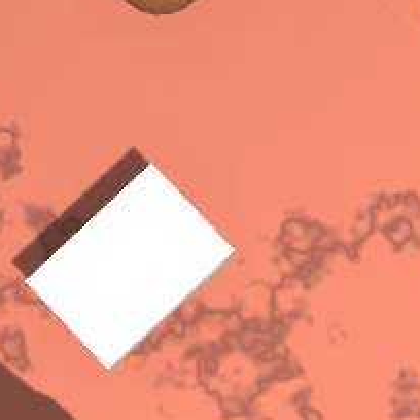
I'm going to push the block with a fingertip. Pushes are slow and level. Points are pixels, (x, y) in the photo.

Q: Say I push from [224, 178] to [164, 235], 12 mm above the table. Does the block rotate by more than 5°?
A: No.
